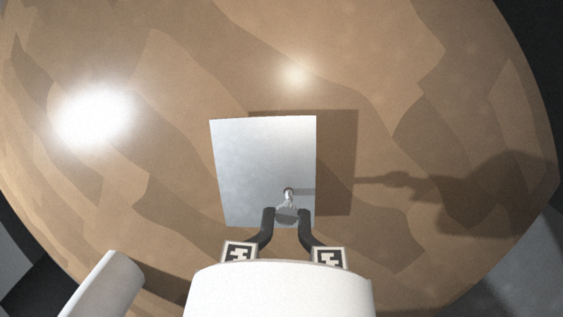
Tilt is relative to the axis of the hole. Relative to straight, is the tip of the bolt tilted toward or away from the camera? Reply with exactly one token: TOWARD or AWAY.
AWAY
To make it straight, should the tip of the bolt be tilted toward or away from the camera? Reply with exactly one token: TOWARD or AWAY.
TOWARD
